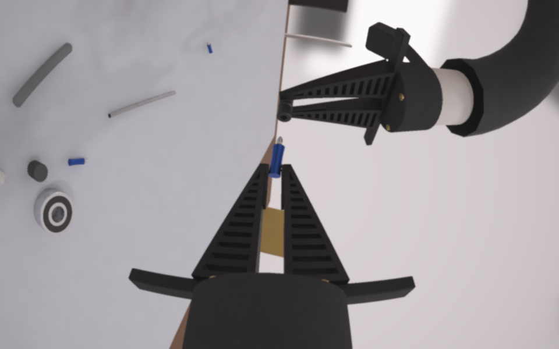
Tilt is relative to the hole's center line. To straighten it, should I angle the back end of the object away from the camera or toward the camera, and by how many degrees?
Toward the camera, 6 degrees
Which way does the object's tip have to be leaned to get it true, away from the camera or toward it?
Away
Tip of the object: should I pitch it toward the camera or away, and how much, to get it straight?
Away, 6°
